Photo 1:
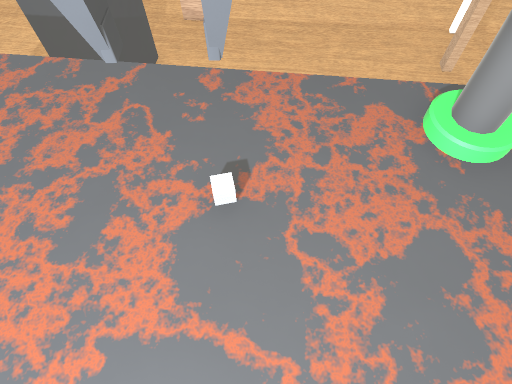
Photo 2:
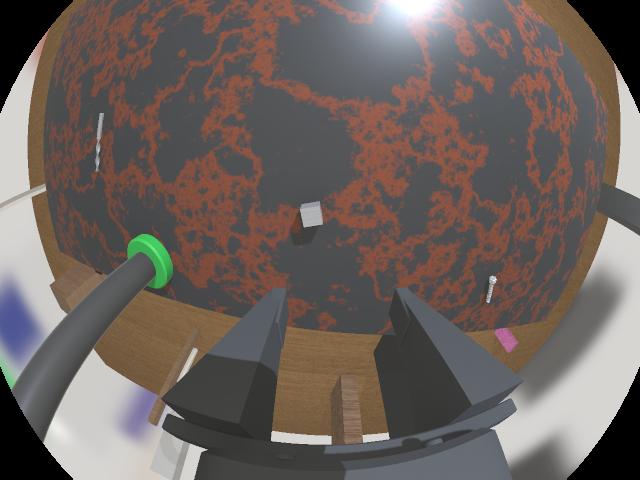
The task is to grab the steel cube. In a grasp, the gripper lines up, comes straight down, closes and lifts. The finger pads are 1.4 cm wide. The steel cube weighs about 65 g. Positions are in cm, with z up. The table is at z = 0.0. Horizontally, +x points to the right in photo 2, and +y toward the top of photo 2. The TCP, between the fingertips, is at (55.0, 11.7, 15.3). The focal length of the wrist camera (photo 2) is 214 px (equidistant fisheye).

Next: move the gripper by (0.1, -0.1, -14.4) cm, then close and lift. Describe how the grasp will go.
A finger hits the steel cube on the way in.

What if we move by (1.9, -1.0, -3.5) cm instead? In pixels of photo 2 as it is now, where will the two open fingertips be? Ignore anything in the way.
(326, 278) and (402, 277)

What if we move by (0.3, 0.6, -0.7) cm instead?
(295, 283) and (396, 283)

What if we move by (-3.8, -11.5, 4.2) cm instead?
(249, 438) and (314, 445)

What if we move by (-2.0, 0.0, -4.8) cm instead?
(268, 253) and (342, 255)

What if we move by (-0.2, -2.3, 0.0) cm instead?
(288, 333) and (379, 333)

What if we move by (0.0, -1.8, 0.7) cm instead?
(289, 337) and (388, 336)

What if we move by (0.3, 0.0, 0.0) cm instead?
(295, 302) and (398, 301)

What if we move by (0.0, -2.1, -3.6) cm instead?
(297, 290) and (372, 290)
